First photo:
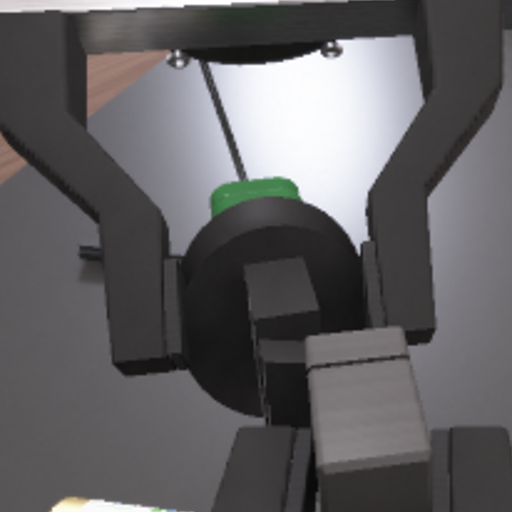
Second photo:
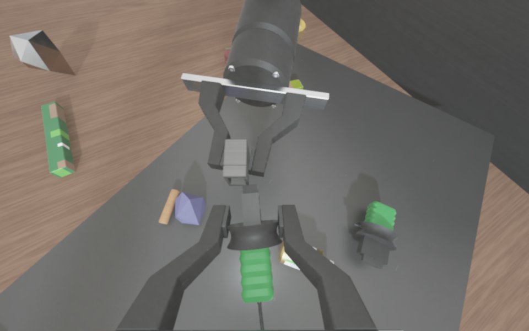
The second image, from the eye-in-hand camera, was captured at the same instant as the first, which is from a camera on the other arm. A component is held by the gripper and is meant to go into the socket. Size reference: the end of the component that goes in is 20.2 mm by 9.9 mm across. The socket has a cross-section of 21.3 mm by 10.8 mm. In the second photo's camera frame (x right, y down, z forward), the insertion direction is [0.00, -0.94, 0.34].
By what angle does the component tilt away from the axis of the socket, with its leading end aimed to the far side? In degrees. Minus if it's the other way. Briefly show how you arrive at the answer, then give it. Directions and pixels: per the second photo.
If it were straight, the component would be seen about 77° from end-on
It's seen about 84° from end-on
Its rear end leans 84 - 77 = 7° to the far side, so its leading end points to the near side
=> -7
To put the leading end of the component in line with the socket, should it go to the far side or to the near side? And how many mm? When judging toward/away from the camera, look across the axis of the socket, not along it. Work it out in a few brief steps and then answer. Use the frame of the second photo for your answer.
The second photo: leading end at [250, 186], socket at [236, 181]
The first photo: leading end at [299, 406], socket at [357, 392]
Let g be the gap along the axis, d the offset away from the second photo's camera, and s the offset to the right in the second photo
s ≈ 9.7 mm
In the second photo it looks 2.9 mm out along the axis: 0.97 g + 0.25 d - 0.01 s = 2.9
In the first photo it looks -0.5 mm out along the axis: 0.69 g - 0.72 d - 0.02 s = -0.5
Solving: g = 2.4 mm, d = 2.7 mm
=> 2.7 mm to the near side
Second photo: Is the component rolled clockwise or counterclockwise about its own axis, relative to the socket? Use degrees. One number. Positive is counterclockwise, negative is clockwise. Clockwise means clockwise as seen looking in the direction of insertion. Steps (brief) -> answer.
Across its leading end, its midline runs from [243, 186] to [257, 185]
Matched to the socket, that would run from [243, 186] to [257, 185]
So it's rolled about 0°
=> 0
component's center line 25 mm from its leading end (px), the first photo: [280, 327]
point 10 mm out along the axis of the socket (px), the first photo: [350, 351]
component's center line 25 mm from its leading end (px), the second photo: [253, 222]
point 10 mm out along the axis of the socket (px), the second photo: [236, 195]
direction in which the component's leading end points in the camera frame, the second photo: [-0.09, -0.97, 0.22]
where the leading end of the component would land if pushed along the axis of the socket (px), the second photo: [250, 182]
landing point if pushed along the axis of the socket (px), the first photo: [300, 416]
